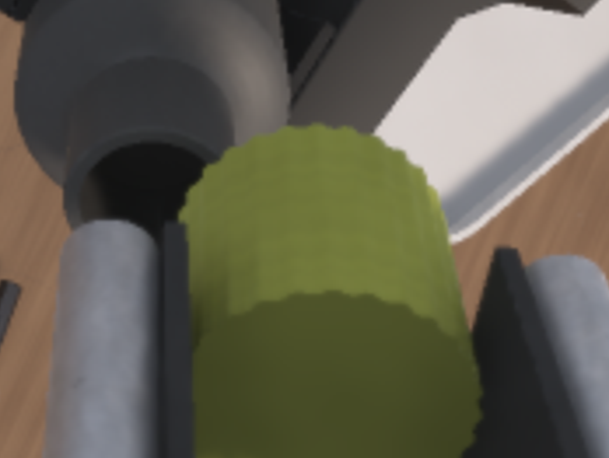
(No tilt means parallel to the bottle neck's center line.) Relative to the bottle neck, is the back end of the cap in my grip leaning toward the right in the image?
No

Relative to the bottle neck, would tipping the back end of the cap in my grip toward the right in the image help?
Yes

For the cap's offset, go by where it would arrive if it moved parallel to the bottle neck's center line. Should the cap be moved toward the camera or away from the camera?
away from the camera

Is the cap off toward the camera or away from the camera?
toward the camera

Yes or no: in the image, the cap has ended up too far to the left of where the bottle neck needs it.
No

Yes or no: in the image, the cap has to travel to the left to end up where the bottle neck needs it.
Yes
